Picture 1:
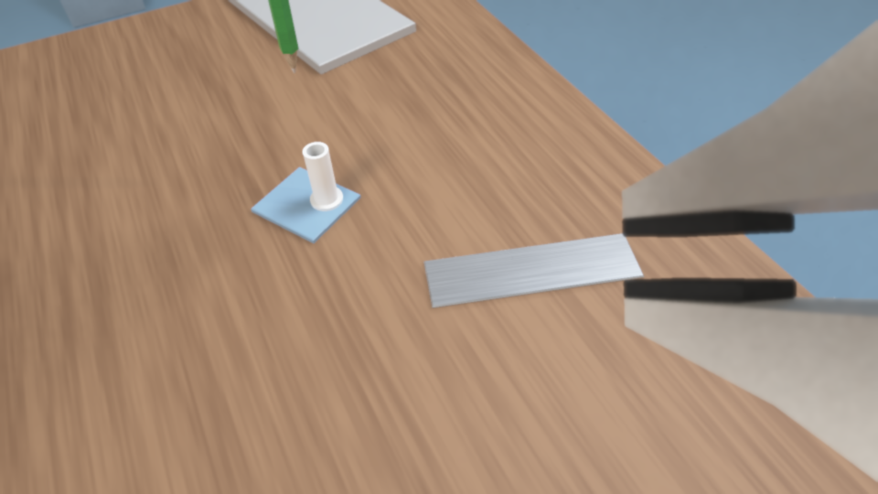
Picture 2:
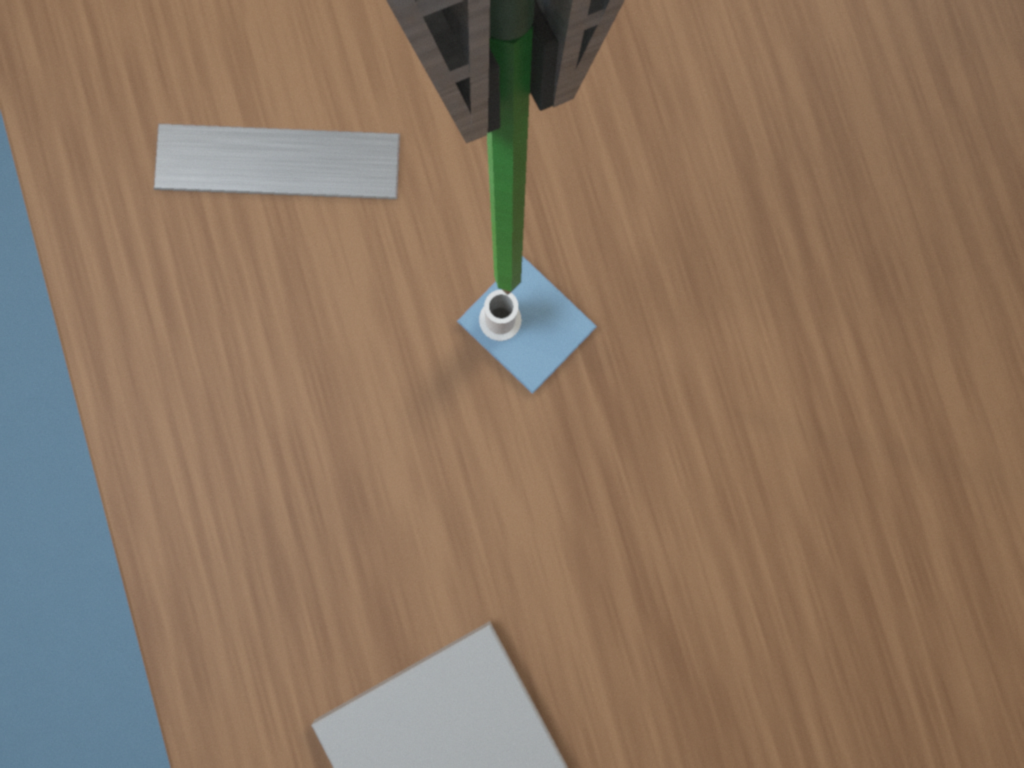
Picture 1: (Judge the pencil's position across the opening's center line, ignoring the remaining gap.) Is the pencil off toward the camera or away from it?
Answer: away
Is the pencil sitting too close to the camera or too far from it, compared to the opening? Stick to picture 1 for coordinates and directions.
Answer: Too far
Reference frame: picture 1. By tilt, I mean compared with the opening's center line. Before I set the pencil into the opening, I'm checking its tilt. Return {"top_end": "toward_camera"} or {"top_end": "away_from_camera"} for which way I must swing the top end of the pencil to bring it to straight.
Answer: {"top_end": "away_from_camera"}
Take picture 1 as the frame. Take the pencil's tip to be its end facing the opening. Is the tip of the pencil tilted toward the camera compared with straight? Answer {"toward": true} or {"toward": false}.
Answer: {"toward": false}
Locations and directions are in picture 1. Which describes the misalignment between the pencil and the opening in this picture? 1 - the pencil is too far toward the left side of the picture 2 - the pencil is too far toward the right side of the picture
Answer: 1
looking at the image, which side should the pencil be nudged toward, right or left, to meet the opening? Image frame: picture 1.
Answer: right
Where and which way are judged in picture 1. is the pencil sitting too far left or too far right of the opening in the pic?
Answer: too far left
